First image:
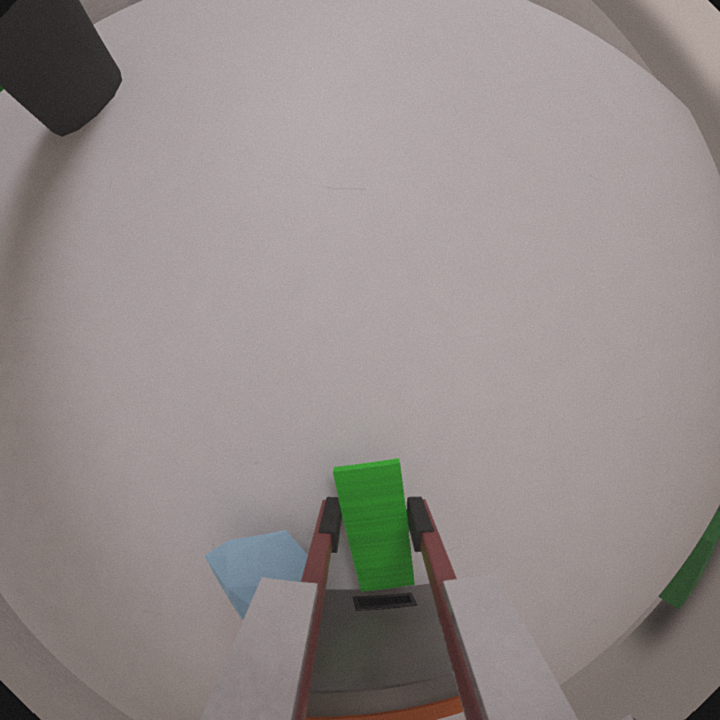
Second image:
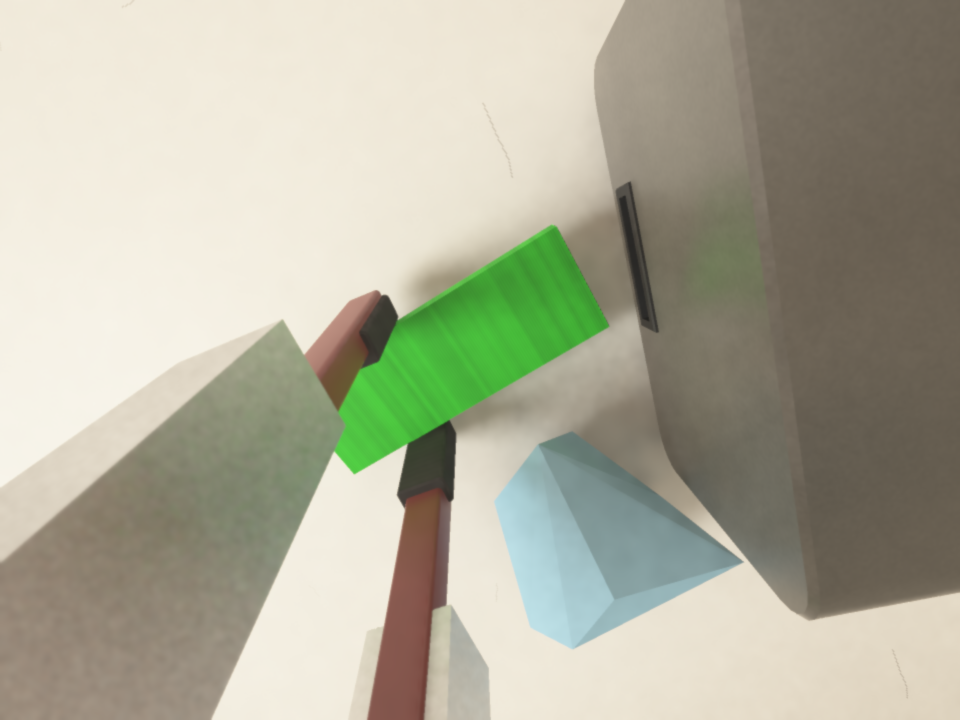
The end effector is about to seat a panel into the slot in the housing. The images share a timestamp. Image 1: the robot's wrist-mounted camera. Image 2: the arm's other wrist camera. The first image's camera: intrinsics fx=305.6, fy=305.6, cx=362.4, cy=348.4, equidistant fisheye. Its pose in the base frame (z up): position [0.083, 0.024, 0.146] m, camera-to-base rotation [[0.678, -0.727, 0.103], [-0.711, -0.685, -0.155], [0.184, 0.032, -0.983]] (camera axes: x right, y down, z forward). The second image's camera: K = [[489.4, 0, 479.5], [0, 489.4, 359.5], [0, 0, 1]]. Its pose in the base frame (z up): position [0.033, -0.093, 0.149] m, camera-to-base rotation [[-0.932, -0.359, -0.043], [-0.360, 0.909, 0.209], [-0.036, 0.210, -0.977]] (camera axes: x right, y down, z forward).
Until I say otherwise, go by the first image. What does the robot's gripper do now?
Swing the panel's tail end 15° to the right and 8° away from the viewer, pivoting on its leading end. Roll it 11° anticlockwise, as seen from its tail end. Move the panel 1 mm to the right. Then push it straight in.

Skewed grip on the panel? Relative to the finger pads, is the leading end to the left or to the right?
right
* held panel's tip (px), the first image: (387, 585)
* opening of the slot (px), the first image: (385, 601)
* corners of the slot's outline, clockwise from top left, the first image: (357, 598), (408, 594), (412, 602), (359, 606)
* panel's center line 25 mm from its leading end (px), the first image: (382, 556)
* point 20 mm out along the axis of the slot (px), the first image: (391, 578)
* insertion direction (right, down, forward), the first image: [-0.14, 0.99, 0.01]
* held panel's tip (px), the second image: (581, 276)
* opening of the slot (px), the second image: (634, 260)
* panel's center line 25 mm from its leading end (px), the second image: (496, 327)
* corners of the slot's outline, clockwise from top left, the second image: (618, 198), (625, 195), (649, 321), (642, 318)
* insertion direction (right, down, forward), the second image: [0.97, -0.24, -0.09]
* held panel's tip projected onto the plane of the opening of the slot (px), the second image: (634, 262)
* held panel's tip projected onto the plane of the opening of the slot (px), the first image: (383, 600)

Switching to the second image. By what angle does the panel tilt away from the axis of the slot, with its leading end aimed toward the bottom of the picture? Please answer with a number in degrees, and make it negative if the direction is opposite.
-17

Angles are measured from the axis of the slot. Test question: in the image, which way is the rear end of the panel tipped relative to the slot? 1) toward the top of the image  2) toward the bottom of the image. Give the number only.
2
